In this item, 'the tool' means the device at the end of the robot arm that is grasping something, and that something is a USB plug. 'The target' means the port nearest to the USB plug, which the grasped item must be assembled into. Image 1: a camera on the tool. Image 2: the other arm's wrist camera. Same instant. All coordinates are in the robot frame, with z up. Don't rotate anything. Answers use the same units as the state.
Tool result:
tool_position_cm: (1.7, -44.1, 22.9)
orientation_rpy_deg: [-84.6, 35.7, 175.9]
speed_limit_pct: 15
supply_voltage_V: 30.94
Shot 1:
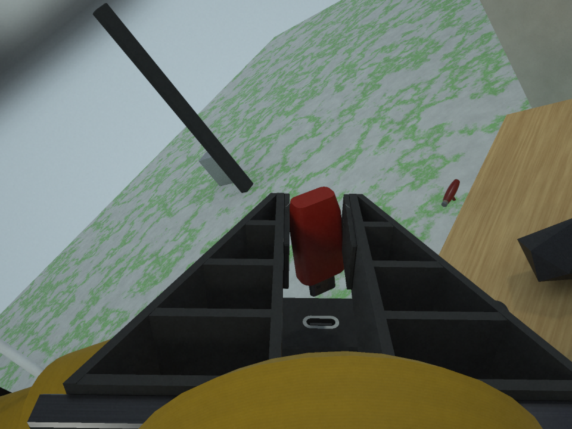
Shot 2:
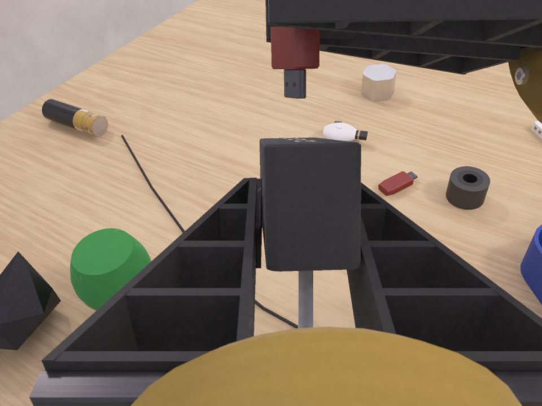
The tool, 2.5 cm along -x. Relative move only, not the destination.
(-2.5, 0.0, 0.0)
